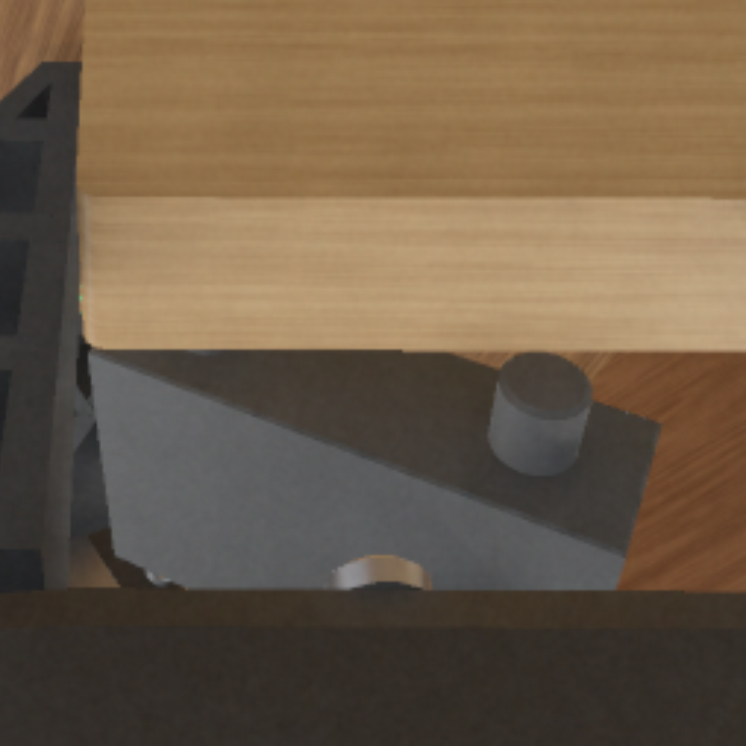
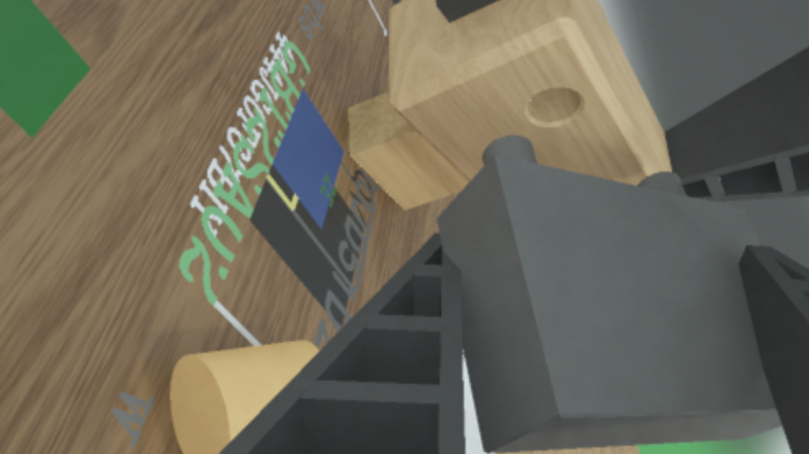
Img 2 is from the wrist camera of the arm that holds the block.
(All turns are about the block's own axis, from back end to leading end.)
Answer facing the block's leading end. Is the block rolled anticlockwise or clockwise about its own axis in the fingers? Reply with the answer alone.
anticlockwise
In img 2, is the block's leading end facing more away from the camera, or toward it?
away
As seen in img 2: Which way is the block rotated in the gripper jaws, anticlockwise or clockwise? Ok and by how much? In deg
clockwise, 28°
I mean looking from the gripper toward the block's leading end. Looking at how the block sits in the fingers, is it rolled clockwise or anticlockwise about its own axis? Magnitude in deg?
clockwise, 28°
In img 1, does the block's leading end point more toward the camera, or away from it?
toward
